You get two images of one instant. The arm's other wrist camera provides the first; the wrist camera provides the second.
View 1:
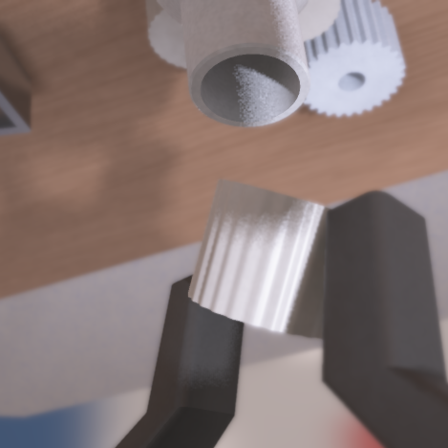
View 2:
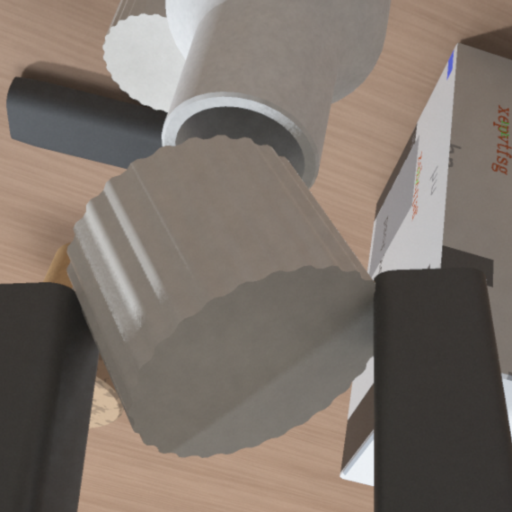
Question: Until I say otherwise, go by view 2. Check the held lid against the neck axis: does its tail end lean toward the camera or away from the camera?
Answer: Toward
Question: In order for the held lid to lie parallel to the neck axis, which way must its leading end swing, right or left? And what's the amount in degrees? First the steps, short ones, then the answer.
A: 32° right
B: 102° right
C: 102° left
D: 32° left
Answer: Leading end at (191, 240)
10 mm back along its center line: (230, 310)
If it were straight, that would be at (168, 322)
The difference has a component of 56.9 px right
At about 10.76 px/mm, that's 56.9 / 10.76 = 5.3 mm
Its tail end leans asin(5.3 / 10) = 32° that way, so its leading end points left
So: A
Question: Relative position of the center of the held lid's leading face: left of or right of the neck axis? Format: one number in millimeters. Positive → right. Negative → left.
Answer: -2.7
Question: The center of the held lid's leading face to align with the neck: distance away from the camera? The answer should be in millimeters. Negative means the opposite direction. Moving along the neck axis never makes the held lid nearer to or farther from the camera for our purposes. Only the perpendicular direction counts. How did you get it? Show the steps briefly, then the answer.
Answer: View 2: leading end at (191, 240), neck at (239, 157)
View 1: leading end at (299, 203), neck at (251, 91)
Let g be the gap along the axis, d the offset away from view 2's camera, and s the offset to the right in view 2
s ≈ -2.7 mm
In view 2 it looks 9.2 mm out along the axis: 0.73 g + 0.69 d + 0.01 s = 9.2
In view 1 it looks 16.7 mm out along the axis: 0.77 g - 0.58 d + 0.26 s = 16.7
Solving: g = 18.2 mm, d = -5.9 mm
So: 5.9
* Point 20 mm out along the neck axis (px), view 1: (267, 205)
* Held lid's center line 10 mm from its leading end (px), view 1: (281, 266)
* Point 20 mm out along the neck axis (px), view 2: (204, 293)
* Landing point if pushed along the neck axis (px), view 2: (226, 115)
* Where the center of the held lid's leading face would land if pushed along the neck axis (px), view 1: (283, 105)
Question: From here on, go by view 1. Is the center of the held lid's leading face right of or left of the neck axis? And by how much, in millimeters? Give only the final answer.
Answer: 4.7 mm right
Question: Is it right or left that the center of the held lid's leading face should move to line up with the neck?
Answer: Left
